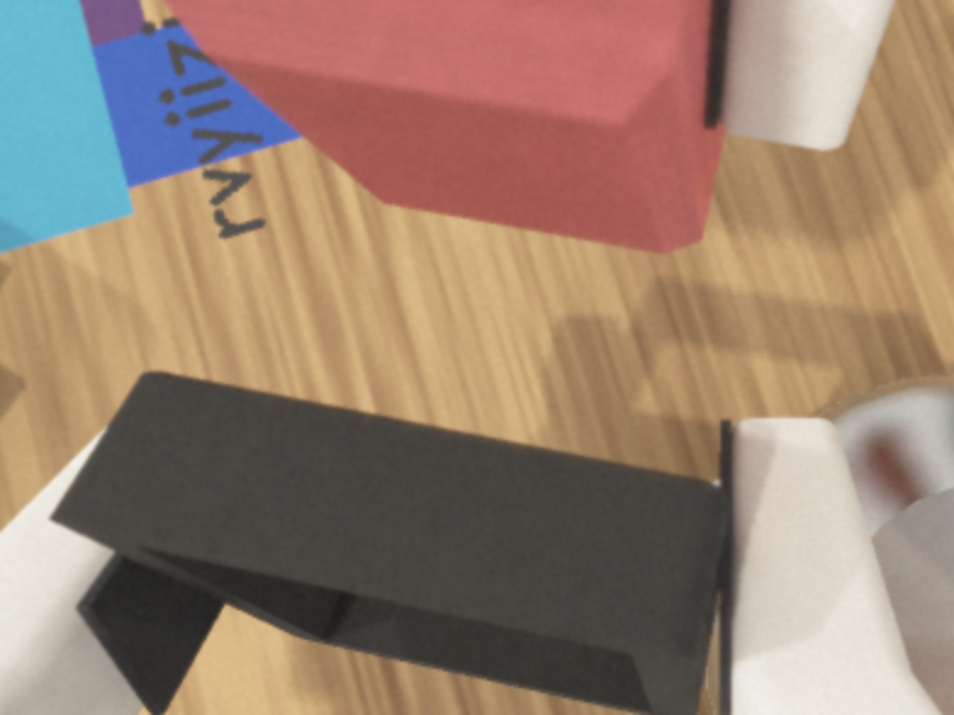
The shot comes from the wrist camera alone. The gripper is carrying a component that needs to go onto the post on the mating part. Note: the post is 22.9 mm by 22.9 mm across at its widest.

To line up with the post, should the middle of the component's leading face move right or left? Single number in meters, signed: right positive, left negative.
-0.0059
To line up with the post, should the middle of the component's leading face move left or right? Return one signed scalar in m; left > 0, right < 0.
0.0059
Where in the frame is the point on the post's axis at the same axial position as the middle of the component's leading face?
x=374, y=517
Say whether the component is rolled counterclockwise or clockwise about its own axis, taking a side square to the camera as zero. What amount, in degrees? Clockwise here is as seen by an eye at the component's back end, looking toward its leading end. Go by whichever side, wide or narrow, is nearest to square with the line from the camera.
17° counterclockwise
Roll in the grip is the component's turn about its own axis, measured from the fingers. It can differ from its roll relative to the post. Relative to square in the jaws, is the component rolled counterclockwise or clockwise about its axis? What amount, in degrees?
2° clockwise
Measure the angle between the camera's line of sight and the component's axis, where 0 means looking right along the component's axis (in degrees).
77
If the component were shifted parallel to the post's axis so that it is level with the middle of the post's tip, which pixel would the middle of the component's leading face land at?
x=553, y=262
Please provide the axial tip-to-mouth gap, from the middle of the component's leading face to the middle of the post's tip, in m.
0.0183
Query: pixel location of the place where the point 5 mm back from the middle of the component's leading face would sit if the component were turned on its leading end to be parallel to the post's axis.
x=466, y=594
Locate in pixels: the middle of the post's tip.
x=476, y=173
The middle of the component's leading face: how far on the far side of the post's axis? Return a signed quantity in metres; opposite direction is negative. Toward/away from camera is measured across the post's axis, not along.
0.0157
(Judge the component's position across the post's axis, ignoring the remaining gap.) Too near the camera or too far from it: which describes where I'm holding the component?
Too far from it.
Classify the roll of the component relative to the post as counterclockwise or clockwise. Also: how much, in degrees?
0°
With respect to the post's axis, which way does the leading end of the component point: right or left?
right
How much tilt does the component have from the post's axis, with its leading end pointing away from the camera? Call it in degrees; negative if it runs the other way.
17
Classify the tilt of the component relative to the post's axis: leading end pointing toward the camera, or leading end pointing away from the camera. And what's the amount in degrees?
17° away
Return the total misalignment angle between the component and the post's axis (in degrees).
18
